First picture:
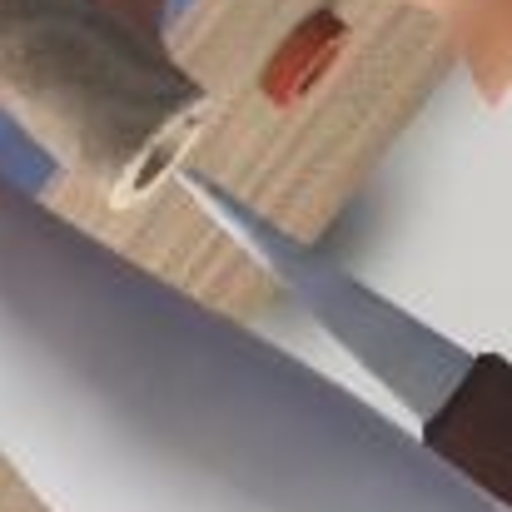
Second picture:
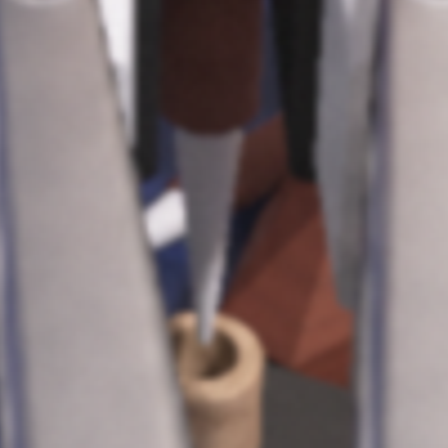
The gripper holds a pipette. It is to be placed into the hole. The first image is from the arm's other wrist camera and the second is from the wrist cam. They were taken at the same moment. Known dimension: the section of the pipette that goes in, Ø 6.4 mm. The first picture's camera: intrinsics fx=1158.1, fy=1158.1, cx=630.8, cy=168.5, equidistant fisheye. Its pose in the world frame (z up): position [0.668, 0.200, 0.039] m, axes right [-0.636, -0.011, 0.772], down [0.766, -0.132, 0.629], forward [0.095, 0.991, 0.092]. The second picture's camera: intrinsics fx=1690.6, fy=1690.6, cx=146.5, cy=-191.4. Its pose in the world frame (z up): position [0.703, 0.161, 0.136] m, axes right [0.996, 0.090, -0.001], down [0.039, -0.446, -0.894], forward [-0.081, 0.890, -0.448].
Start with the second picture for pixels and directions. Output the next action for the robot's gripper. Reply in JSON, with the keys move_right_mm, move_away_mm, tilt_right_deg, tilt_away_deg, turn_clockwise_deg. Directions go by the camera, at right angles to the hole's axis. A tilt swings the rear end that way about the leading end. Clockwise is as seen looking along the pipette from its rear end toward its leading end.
{"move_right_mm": -0.2, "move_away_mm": -0.3, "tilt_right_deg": 0, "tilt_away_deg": 0, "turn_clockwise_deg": 0}
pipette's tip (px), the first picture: (178, 168)
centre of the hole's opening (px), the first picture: (164, 154)
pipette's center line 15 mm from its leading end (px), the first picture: (332, 296)
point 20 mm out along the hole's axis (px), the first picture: (369, 325)
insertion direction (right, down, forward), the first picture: [-0.77, -0.63, -0.09]
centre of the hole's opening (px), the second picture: (201, 352)
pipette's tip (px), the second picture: (204, 338)
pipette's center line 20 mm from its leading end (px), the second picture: (207, 168)
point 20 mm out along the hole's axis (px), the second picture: (204, 184)
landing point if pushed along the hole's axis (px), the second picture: (204, 350)
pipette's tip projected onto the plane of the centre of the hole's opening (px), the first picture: (164, 155)
